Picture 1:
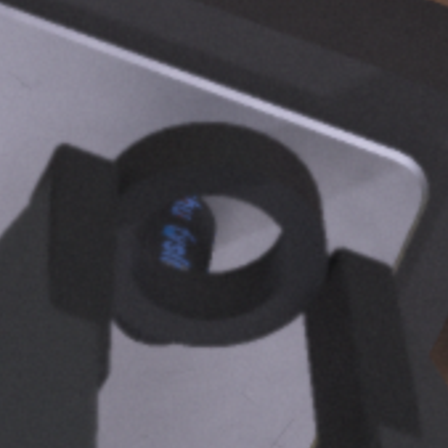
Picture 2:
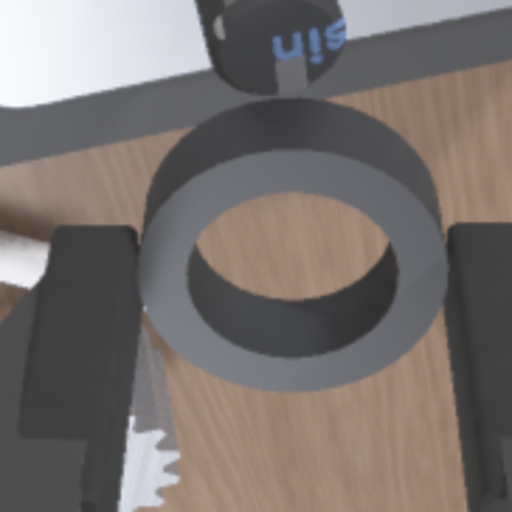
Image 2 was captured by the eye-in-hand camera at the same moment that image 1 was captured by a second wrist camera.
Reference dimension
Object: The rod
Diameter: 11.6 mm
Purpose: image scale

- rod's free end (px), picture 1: (153, 306)
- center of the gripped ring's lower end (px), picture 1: (206, 212)
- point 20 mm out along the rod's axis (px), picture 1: (131, 400)
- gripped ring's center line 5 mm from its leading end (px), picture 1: (207, 241)
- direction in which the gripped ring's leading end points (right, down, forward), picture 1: [0.05, -0.50, 0.86]
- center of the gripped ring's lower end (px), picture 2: (292, 221)
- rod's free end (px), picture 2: (279, 47)
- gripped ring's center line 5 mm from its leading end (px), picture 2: (292, 257)
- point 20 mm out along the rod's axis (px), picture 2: (332, 220)
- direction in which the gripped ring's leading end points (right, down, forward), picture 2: [0.03, -0.56, 0.83]
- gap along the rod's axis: 4.2 mm
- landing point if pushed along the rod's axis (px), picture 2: (283, 188)
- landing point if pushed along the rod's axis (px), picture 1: (209, 197)
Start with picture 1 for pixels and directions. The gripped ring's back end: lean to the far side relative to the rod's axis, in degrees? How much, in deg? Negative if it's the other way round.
12
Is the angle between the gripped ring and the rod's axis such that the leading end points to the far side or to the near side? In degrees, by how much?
12 degrees to the near side
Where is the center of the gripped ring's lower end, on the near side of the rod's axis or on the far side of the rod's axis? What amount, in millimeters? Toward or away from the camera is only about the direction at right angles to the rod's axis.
15.7 mm to the near side
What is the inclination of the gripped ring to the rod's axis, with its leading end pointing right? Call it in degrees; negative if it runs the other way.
-8
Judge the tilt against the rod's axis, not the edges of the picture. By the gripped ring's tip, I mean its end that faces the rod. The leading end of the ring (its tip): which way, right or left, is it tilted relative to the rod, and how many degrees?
Left, 8°
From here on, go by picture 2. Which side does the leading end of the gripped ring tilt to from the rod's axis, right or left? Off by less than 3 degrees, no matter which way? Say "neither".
right
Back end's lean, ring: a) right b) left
b
